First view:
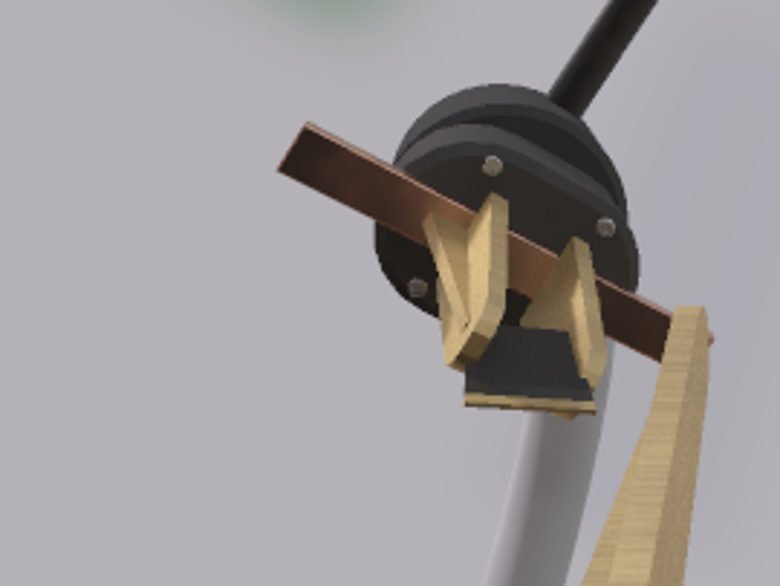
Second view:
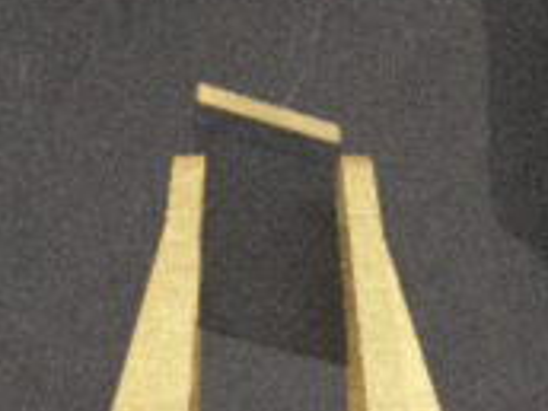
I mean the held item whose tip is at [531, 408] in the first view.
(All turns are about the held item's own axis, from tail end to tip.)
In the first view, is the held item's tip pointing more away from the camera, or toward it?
toward
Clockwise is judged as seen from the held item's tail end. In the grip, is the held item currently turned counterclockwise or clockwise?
clockwise
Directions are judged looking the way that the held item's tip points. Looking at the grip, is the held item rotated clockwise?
yes
